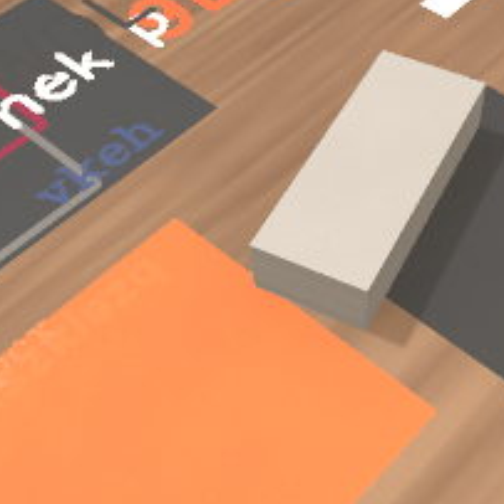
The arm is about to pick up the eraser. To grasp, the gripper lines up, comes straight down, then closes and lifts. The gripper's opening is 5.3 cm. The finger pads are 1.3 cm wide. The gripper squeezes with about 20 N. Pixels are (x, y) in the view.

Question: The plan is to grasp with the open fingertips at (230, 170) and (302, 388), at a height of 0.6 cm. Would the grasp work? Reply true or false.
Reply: false
